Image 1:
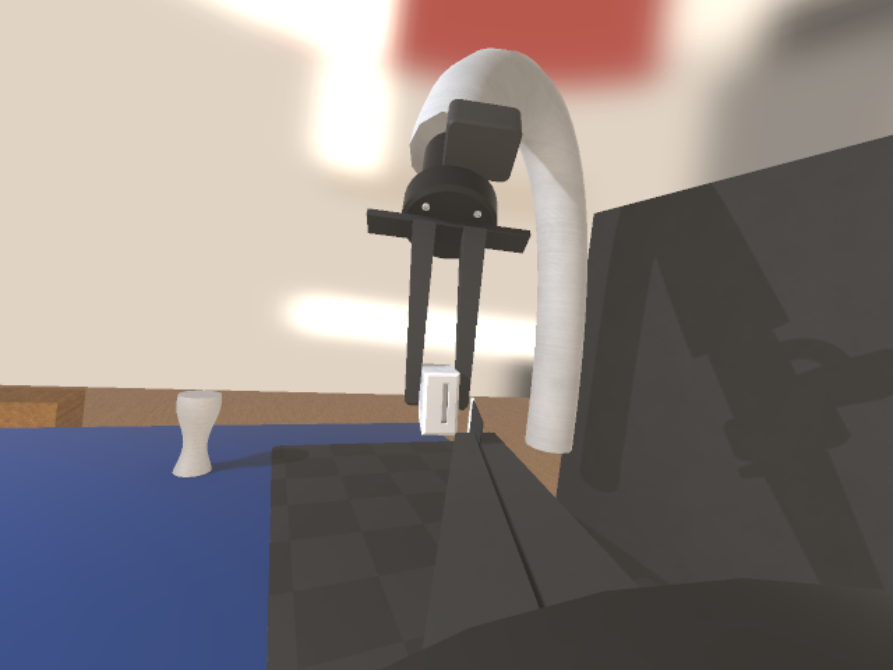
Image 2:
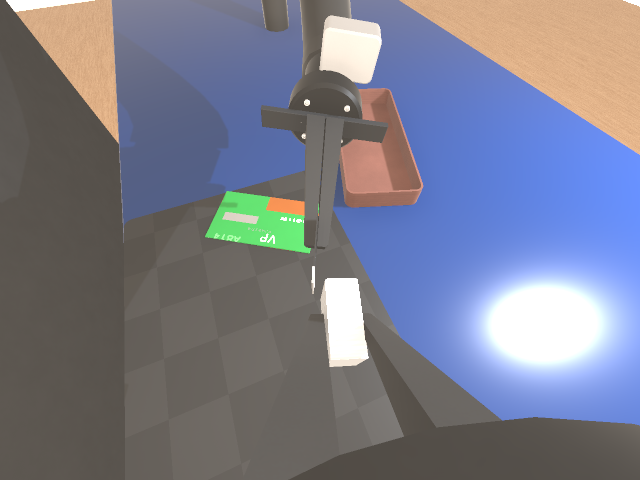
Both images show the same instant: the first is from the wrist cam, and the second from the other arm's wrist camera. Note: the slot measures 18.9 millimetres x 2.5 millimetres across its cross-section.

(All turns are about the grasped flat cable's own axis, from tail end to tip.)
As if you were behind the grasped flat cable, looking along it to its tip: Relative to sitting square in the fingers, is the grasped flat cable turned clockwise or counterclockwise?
Clockwise

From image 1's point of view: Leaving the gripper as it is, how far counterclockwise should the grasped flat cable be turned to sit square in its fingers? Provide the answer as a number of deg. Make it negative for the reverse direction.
6

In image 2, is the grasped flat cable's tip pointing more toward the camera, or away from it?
Toward
